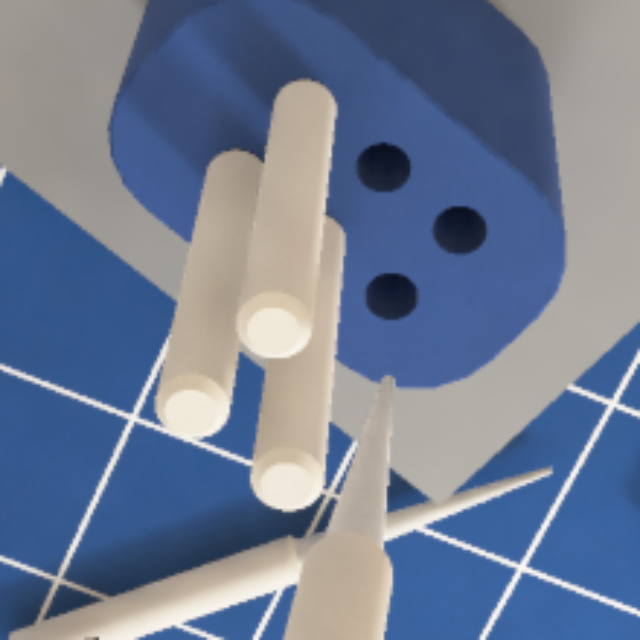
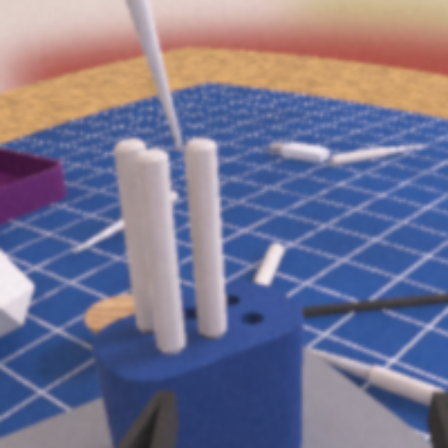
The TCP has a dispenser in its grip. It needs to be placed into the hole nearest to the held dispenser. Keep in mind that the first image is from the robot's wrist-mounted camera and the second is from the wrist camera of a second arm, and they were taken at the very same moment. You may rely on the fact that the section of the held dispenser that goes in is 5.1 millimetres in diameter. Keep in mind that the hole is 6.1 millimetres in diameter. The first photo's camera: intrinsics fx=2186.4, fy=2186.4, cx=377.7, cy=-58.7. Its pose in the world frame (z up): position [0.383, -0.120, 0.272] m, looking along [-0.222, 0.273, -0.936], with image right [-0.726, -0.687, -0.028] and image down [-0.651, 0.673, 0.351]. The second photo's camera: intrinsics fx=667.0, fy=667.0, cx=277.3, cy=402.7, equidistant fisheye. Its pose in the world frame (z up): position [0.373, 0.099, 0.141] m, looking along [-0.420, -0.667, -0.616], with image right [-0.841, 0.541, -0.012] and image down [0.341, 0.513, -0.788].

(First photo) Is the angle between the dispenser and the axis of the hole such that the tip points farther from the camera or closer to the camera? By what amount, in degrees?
11° farther
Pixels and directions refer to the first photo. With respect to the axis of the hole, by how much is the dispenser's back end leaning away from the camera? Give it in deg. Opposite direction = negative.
-11
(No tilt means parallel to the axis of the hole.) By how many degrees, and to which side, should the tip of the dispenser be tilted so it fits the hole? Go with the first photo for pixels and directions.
3° to the left
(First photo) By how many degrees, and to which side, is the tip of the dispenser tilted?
3° to the right
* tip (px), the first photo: (388, 380)
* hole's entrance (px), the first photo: (383, 167)
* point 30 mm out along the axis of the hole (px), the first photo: (375, 306)
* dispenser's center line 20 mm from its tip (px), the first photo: (370, 466)
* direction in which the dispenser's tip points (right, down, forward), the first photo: [0.08, -0.16, 0.98]
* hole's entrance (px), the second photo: (191, 313)
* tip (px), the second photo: (180, 150)
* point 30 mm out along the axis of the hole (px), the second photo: (181, 203)
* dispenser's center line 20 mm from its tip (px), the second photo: (156, 68)
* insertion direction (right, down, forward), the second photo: [0.01, 0.79, 0.62]
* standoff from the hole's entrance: 42.8 mm
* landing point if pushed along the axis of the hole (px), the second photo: (194, 310)
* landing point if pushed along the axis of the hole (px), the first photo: (397, 170)
